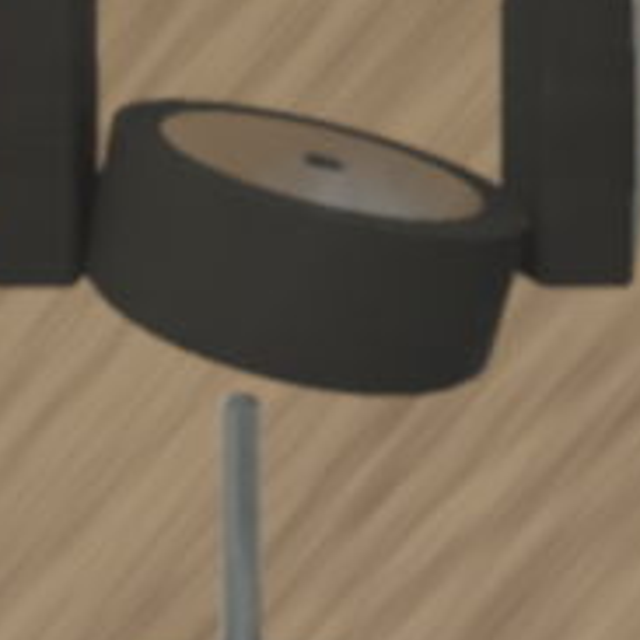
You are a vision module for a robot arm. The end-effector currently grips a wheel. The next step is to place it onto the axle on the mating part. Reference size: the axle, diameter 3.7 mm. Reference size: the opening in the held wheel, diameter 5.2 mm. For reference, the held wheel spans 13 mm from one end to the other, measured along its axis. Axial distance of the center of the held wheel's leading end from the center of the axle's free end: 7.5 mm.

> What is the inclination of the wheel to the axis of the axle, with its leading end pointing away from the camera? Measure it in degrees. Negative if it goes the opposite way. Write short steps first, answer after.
If it were straight, the wheel would be seen about 82° from end-on
It's seen about 71° from end-on
Its rear end leans 82 - 71 = 11° towards the camera, so its leading end points away from the camera
So: +11
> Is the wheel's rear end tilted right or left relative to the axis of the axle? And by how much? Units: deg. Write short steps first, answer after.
Leading end at [284, 307]
10 mm back along its center line: [312, 199]
If it were straight, that would be at [284, 192]
The difference has a component of 26.9 px right
At about 11.72 px/mm, that's 26.9 / 11.72 = 2.3 mm
Its rear end leans asin(2.3 / 10) = 13° that way, so its leading end points left
So: right, 13°
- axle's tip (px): [241, 393]
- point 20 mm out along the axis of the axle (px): [241, 162]
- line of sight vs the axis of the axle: 79°
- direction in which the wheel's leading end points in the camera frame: [-0.23, 0.94, 0.24]
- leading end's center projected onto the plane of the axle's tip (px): [284, 393]
